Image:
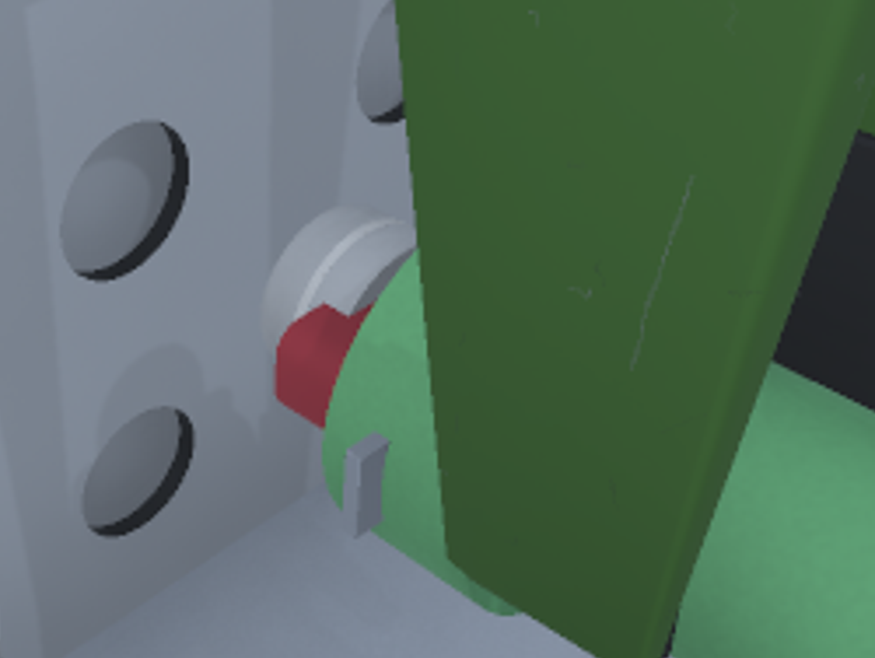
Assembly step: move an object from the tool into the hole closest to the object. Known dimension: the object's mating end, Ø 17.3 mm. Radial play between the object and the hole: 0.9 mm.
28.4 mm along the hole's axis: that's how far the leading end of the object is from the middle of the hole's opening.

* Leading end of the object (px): [321, 282]
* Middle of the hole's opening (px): [126, 202]
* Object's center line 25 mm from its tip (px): [531, 401]
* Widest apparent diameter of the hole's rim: 174 px
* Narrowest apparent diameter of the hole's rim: 110 px
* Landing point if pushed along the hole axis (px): [127, 176]
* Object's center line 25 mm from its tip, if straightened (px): [534, 399]
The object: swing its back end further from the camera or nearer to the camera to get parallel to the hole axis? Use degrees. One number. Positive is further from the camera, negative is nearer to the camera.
+1
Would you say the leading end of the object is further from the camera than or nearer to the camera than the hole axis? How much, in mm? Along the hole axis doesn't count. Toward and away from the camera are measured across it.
2.1 mm nearer
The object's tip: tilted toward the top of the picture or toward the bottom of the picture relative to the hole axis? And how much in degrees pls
1° up
